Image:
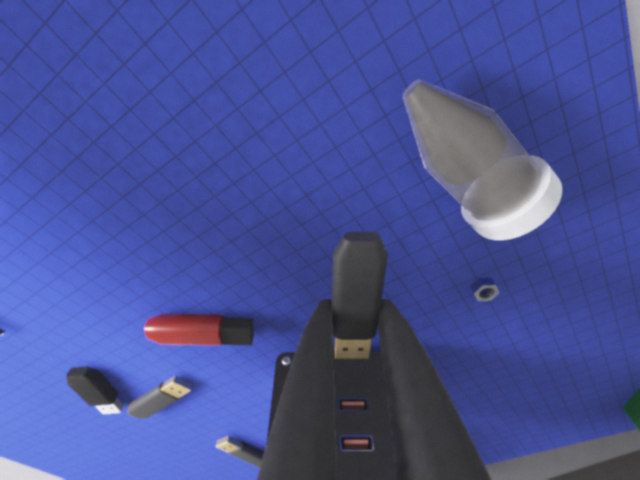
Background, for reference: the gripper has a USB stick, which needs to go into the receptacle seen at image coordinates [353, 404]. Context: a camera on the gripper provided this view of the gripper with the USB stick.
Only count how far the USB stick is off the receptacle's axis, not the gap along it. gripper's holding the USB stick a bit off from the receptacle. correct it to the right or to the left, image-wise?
to the right
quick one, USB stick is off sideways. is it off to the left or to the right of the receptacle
to the left
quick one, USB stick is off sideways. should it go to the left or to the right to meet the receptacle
to the right
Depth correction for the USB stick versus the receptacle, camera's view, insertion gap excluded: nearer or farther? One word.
farther
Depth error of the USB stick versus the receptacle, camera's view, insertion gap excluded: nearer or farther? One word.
nearer
